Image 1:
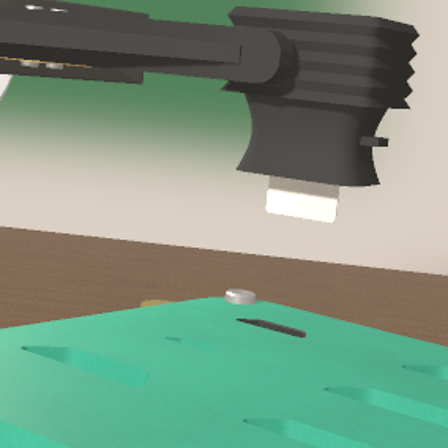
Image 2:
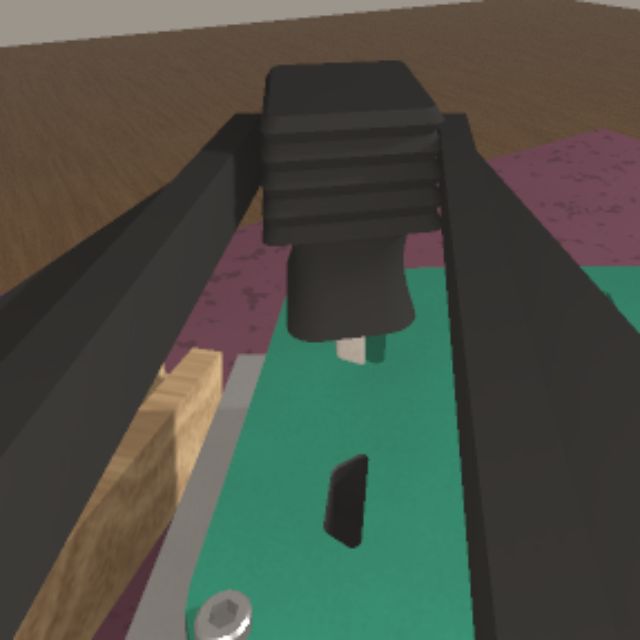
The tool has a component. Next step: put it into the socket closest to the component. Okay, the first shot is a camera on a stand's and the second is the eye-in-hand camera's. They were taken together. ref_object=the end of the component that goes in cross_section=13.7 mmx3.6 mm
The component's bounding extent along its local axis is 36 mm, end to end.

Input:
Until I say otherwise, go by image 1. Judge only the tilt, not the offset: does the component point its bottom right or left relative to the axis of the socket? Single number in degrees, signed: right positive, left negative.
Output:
0
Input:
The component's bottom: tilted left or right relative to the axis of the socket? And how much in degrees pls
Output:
0°
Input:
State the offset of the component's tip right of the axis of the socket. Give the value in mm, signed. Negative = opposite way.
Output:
3.0
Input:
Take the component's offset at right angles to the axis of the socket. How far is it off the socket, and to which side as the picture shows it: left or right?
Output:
3.0 mm to the right
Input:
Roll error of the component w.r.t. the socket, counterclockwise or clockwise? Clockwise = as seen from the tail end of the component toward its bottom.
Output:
Counterclockwise
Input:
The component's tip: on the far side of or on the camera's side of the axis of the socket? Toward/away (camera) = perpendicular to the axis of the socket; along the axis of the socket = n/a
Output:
Camera's side
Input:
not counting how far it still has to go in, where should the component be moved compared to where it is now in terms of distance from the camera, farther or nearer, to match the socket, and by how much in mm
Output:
farther, 1.9 mm
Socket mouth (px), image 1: (274, 326)
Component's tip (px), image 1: (303, 216)
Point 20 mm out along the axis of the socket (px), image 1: (286, 219)
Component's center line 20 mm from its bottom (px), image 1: (315, 106)
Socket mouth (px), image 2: (346, 497)
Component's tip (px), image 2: (347, 336)
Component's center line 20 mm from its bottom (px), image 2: (346, 198)
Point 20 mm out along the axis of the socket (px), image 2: (345, 359)
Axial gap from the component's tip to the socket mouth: 21.0 mm
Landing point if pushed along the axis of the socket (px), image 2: (348, 476)
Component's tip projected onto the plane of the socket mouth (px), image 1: (290, 331)
